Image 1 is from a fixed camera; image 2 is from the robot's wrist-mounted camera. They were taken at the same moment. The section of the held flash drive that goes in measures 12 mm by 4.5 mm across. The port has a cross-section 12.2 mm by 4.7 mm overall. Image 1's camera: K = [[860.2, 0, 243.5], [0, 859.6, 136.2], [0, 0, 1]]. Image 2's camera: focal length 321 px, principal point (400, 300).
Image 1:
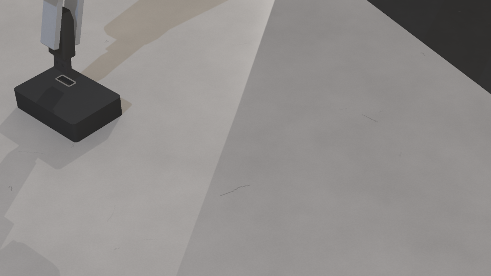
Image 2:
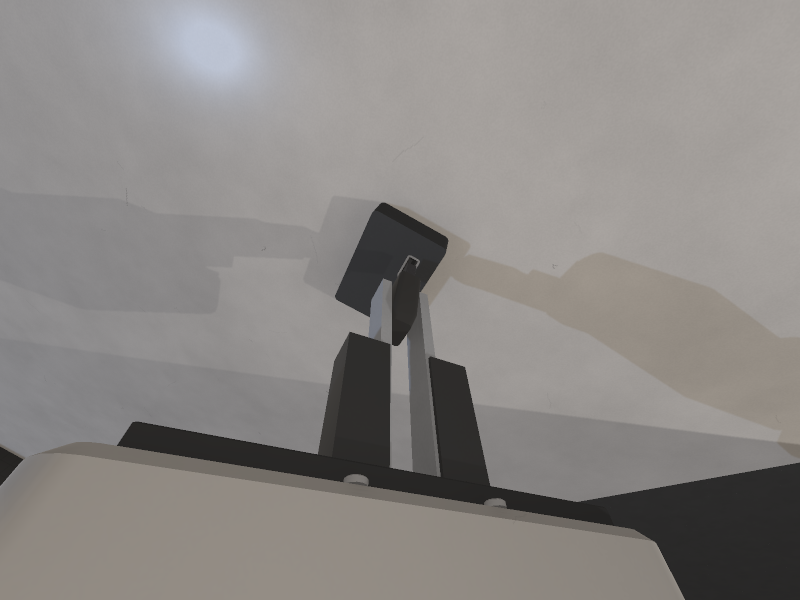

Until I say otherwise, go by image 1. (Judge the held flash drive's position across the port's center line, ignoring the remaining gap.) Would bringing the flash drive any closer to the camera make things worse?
No

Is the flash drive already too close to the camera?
No

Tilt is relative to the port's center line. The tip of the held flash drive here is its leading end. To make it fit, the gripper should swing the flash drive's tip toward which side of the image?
Right

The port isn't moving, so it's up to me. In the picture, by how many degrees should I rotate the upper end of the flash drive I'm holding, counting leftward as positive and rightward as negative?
5°

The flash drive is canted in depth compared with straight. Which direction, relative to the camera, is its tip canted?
Toward the camera

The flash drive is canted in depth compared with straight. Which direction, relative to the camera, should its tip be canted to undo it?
Away from the camera

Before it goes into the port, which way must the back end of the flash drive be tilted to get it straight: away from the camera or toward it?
The back end must be tilted 3° toward the camera.
